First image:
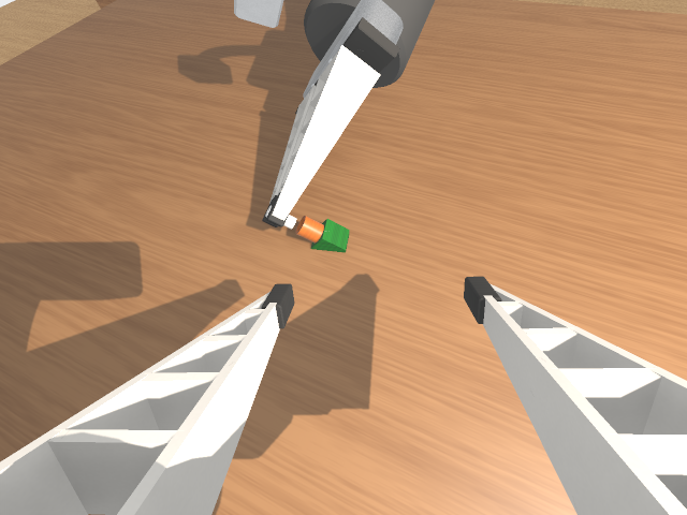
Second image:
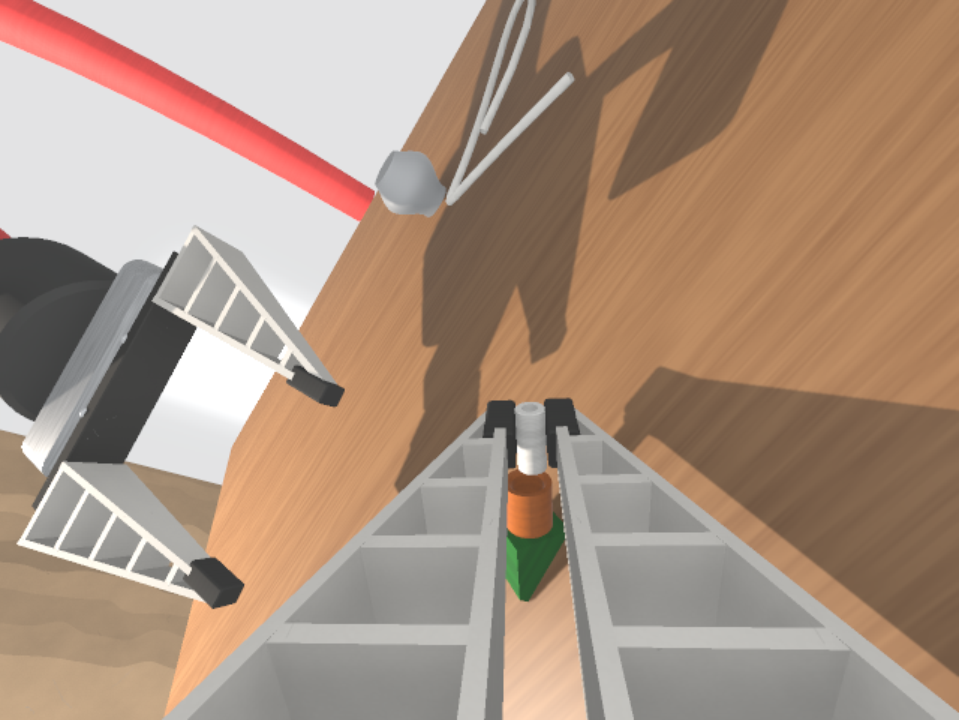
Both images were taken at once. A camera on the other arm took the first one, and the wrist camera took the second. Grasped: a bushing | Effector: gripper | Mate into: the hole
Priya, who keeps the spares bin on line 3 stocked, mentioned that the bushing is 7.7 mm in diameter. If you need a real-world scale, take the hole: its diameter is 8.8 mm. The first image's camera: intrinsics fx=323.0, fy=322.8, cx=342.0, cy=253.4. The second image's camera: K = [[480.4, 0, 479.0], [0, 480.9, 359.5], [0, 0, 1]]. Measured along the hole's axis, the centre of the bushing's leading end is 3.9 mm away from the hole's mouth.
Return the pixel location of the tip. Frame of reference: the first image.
(293, 223)
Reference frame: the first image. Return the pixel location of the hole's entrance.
(300, 224)
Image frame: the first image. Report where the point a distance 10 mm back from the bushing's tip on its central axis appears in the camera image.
(279, 216)
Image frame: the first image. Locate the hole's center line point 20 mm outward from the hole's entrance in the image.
(271, 210)
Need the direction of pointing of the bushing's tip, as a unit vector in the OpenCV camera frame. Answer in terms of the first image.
[0.83, 0.41, 0.37]
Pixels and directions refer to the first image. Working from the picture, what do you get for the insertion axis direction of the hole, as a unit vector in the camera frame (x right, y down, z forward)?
[0.84, 0.41, 0.37]
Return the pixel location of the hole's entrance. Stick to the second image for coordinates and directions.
(527, 481)
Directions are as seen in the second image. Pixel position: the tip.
(532, 466)
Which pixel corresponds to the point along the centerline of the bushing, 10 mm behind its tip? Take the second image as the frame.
(530, 434)
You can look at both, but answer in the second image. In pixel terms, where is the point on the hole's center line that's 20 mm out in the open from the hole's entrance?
(524, 415)
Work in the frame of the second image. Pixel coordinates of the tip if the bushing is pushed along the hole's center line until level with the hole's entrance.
(533, 479)
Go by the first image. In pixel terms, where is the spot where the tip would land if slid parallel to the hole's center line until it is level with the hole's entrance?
(299, 226)
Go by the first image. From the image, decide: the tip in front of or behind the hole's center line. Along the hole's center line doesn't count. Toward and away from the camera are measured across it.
behind
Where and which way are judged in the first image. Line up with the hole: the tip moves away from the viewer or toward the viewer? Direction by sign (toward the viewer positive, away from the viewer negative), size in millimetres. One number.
1.4
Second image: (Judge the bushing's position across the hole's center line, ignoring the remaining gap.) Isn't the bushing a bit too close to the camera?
No
